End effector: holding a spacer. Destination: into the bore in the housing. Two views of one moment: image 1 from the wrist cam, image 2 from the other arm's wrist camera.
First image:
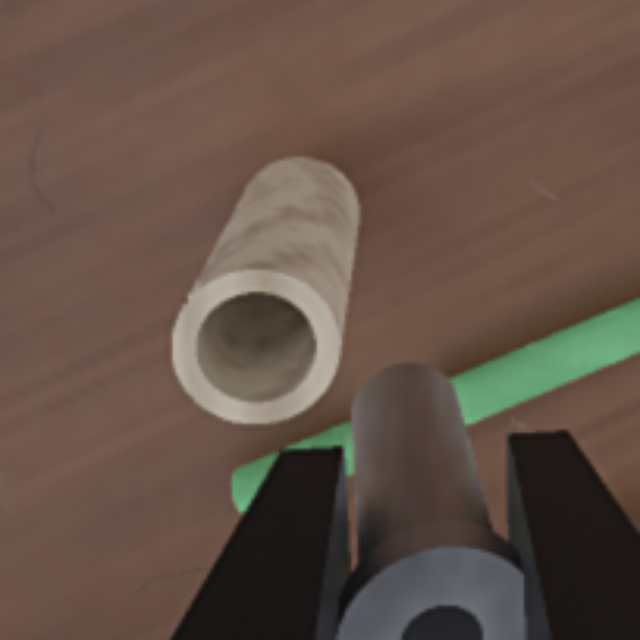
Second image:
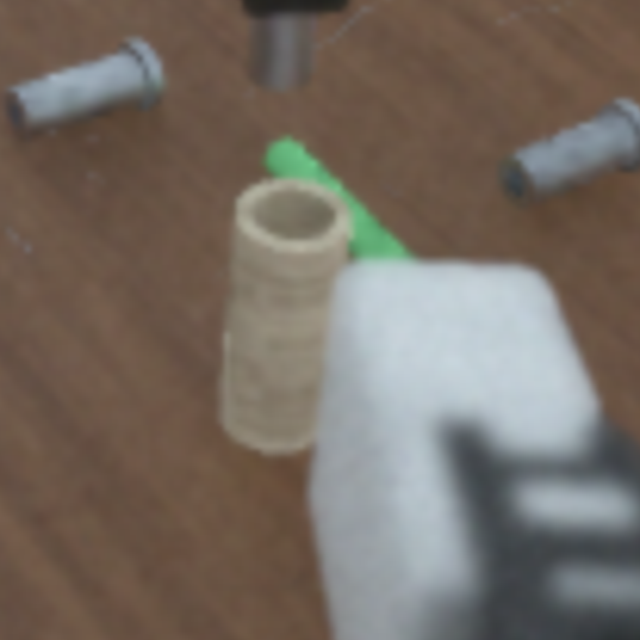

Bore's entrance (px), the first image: (256, 347)
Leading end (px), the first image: (405, 413)
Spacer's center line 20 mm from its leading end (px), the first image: (438, 623)
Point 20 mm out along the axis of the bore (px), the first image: (206, 503)
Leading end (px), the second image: (279, 74)
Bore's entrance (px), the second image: (293, 214)
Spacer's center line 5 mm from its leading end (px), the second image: (281, 37)
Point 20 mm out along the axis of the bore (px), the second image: (307, 74)
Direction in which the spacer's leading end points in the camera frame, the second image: [-0.02, 0.83, 0.55]
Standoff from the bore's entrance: 11.5 mm
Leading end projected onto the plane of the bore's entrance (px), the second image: (272, 151)
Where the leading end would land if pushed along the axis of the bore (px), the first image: (406, 337)
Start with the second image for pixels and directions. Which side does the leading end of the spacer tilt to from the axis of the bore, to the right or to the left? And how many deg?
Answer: Right, 2°
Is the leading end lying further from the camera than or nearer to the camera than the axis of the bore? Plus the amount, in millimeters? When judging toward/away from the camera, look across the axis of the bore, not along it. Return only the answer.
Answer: Further, 11.7 mm
